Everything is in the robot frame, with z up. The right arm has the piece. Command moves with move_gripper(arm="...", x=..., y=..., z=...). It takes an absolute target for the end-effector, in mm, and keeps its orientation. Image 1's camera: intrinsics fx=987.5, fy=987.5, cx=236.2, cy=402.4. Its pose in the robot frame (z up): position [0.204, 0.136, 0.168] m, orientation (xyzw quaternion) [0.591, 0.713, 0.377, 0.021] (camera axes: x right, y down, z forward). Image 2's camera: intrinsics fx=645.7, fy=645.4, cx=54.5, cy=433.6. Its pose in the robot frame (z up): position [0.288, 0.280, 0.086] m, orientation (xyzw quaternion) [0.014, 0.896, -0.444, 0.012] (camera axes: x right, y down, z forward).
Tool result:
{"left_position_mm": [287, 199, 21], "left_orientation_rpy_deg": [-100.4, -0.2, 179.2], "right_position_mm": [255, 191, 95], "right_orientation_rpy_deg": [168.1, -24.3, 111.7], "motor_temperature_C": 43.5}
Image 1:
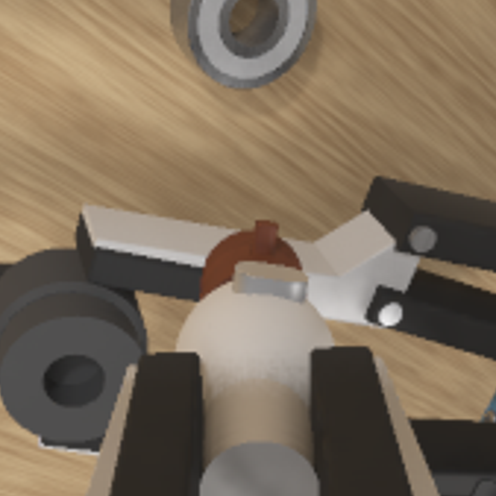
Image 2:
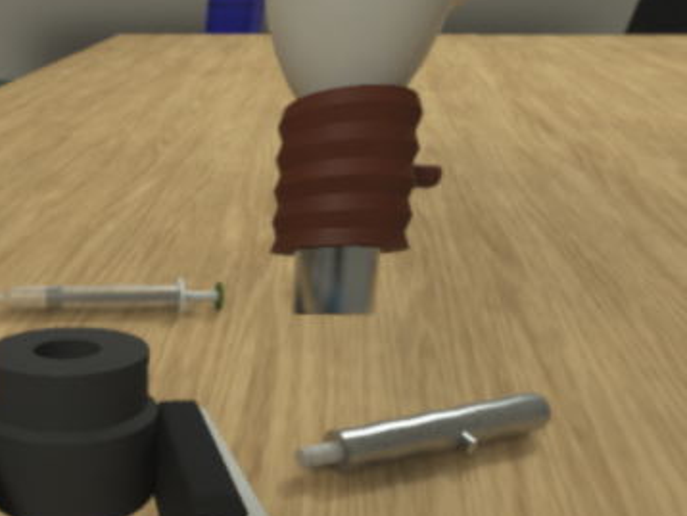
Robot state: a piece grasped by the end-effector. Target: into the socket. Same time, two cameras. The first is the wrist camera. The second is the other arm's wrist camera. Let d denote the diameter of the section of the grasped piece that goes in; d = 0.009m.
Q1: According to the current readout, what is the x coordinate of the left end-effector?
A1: 287 mm

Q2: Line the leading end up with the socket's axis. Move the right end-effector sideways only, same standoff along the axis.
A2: move_gripper(arm="right", x=285, y=172, z=91)

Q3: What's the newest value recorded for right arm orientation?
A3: [168.1, -24.3, 111.7]
